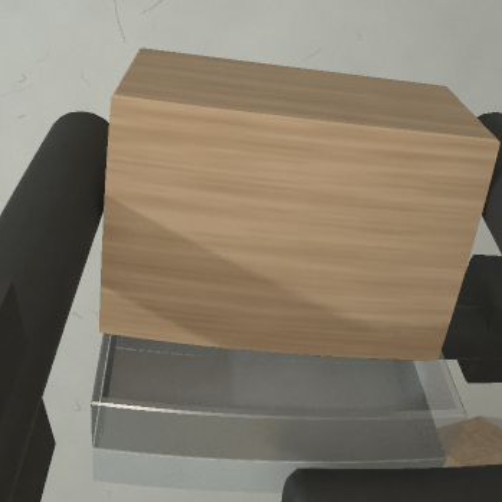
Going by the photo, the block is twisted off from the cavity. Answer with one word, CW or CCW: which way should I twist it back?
CCW
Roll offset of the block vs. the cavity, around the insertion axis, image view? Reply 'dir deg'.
cw 3
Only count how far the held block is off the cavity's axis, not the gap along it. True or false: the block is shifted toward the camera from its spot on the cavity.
True
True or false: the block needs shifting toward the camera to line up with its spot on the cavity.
False
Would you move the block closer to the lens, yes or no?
No
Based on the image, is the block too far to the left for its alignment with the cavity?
Yes
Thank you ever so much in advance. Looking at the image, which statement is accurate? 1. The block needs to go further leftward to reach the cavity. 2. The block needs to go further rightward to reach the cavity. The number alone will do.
2
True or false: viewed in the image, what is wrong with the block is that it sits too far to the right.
False
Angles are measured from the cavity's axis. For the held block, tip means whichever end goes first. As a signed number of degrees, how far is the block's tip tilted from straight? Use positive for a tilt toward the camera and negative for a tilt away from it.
+5°
